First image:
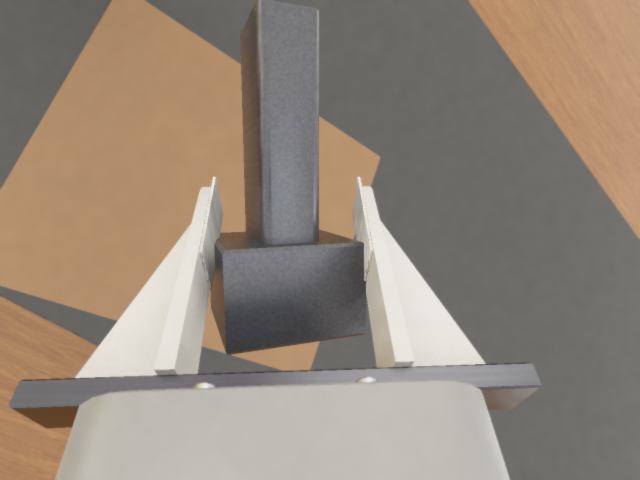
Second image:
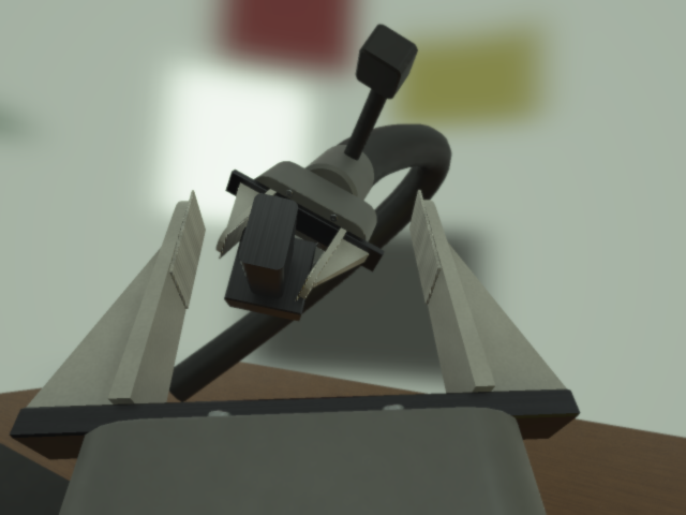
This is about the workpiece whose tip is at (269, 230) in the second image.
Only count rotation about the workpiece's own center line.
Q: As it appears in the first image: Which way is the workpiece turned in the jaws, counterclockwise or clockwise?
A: Clockwise

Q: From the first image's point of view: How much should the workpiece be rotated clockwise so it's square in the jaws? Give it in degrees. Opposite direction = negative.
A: -17

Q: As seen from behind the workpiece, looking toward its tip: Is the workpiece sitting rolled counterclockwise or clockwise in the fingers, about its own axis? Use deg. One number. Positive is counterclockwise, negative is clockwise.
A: -17
